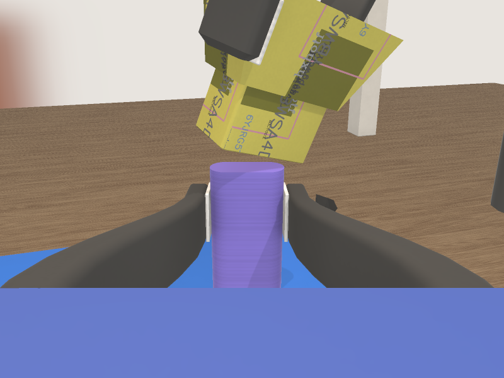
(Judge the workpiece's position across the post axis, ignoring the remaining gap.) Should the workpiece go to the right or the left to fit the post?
It should go to the left.
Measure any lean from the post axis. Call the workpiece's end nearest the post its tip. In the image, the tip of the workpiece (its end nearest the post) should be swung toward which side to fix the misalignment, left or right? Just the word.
right
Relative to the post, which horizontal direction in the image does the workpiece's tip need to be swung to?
Right
